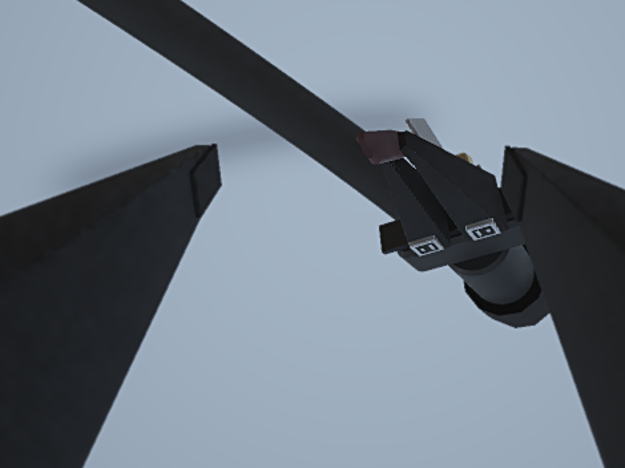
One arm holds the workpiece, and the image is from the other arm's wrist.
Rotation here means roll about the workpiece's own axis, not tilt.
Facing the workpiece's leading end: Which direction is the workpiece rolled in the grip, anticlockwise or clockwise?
anticlockwise

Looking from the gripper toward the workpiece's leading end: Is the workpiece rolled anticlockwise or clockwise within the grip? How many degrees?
clockwise, 14°
